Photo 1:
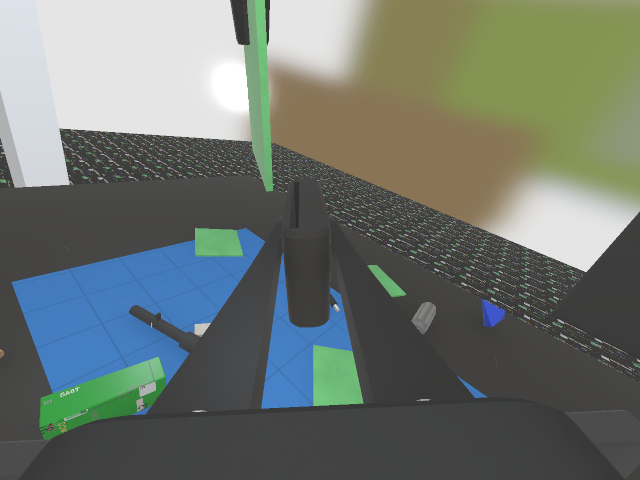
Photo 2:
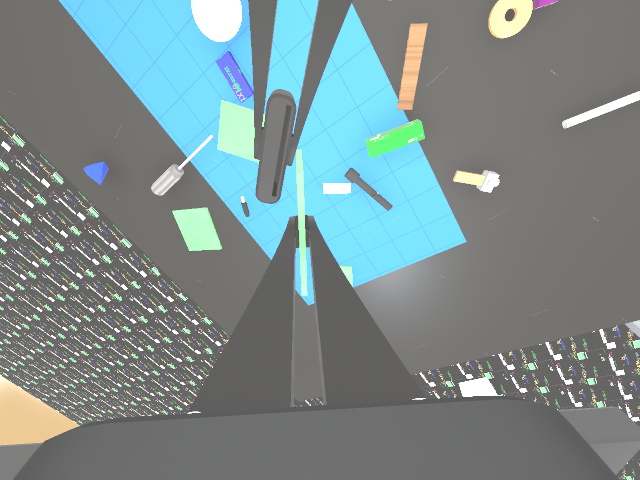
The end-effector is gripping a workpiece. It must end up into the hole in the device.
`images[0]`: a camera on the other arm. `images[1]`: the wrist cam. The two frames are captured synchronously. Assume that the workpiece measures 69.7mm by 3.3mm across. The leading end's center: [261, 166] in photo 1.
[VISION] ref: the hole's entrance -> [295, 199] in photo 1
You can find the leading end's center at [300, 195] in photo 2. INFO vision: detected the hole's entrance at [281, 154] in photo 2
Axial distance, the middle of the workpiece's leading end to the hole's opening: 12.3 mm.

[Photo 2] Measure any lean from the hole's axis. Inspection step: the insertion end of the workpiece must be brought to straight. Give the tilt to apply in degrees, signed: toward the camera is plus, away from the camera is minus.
7°
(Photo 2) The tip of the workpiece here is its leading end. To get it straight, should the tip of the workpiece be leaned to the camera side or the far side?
Lean it 7° to the camera side.
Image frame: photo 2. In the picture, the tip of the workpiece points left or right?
right
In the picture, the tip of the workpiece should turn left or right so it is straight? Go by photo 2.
left
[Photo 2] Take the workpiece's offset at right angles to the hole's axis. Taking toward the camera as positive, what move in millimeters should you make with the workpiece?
28.7 mm
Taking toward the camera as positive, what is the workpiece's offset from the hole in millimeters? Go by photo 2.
-28.7 mm
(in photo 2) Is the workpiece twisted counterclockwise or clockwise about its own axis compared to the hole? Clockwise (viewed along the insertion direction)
Counterclockwise
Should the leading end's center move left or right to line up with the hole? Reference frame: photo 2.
Left
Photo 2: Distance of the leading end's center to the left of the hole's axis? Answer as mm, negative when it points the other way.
-13.7
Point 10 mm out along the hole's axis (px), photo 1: [294, 181]
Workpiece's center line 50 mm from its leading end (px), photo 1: [254, 65]
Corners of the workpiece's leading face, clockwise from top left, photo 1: [252, 149], [257, 149], [273, 191], [266, 191]
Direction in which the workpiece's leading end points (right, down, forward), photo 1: [-0.04, 0.82, 0.57]
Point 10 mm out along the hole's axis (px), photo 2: [280, 158]
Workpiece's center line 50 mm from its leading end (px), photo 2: [301, 217]
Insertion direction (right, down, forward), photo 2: [-0.08, -0.55, 0.83]
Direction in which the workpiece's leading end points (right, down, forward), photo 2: [-0.05, -0.44, 0.90]
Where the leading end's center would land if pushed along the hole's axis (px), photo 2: [300, 189]
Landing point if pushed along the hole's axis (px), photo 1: [263, 187]
